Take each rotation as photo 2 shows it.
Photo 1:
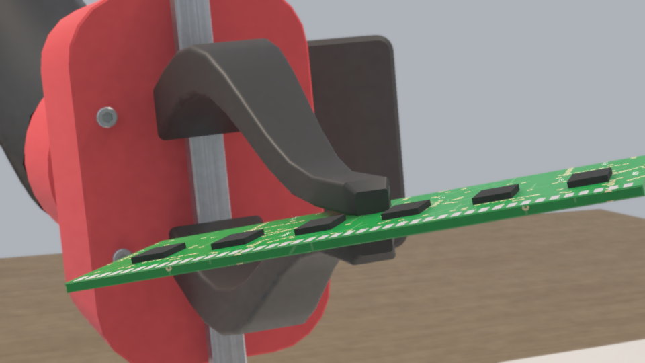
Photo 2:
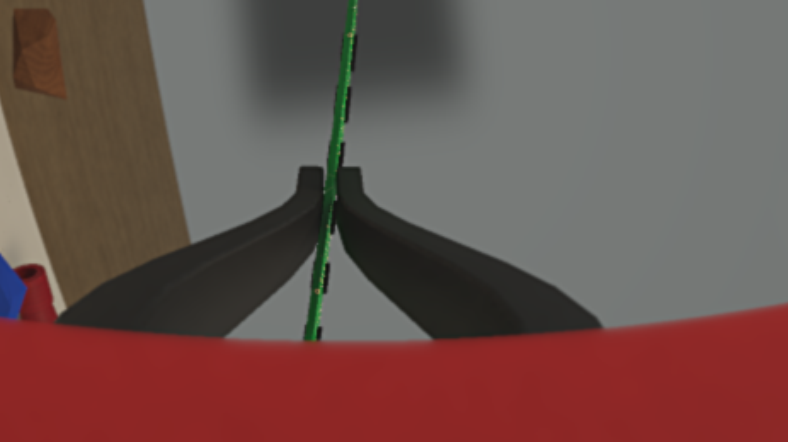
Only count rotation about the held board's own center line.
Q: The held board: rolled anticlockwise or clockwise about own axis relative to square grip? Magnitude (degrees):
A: clockwise, 7°
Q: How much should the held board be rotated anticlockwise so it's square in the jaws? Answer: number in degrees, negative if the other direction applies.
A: 7
